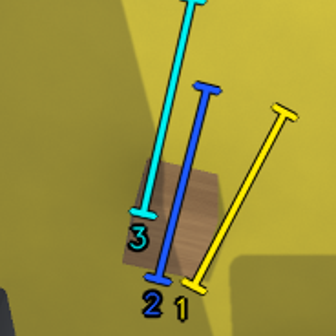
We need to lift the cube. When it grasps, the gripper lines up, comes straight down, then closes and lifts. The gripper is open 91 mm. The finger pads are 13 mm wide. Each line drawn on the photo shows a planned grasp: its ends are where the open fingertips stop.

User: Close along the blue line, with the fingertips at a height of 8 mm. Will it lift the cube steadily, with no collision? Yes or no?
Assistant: Yes
